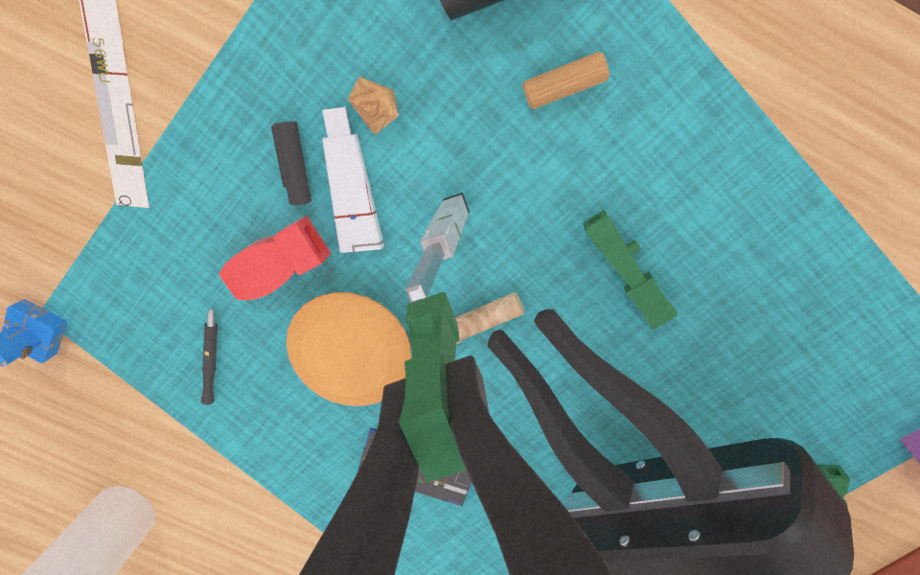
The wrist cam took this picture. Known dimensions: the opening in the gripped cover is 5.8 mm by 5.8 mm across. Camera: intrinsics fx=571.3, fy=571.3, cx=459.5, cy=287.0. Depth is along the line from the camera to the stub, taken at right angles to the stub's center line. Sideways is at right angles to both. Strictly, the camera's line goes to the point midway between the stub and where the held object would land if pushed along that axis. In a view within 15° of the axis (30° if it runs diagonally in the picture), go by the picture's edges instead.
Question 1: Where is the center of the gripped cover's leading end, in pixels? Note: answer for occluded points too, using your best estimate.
(432, 315)
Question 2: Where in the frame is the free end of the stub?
(415, 295)
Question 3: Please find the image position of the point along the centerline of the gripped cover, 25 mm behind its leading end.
(433, 353)
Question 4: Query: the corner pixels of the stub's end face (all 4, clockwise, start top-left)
(408, 292), (417, 289), (421, 298), (412, 301)
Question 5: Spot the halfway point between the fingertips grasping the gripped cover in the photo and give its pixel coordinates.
(433, 380)
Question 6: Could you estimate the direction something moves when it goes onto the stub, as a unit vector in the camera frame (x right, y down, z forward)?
[0.11, -0.38, 0.92]
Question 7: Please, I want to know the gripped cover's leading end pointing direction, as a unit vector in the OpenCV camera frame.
[-0.05, -0.34, 0.94]
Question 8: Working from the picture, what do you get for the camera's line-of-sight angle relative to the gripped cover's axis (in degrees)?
22.8 degrees
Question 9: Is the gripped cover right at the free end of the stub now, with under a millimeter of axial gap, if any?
no
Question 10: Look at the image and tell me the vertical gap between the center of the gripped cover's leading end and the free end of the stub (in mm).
13 mm
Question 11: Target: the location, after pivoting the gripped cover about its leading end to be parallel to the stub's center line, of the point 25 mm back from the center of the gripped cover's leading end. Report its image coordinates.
(417, 356)
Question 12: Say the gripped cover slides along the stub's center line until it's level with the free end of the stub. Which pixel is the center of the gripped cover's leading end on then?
(438, 298)
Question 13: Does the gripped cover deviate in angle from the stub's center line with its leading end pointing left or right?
left
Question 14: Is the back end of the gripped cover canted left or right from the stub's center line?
right
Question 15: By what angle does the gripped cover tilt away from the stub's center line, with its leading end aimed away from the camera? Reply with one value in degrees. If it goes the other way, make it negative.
5.8
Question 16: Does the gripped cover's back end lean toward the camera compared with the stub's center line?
yes
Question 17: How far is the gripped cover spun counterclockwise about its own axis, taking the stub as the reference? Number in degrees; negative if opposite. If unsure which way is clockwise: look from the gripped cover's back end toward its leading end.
-0.6
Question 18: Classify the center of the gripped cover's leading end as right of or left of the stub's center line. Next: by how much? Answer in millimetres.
right, 7 mm
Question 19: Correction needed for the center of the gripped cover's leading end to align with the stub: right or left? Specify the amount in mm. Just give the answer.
left, 7 mm
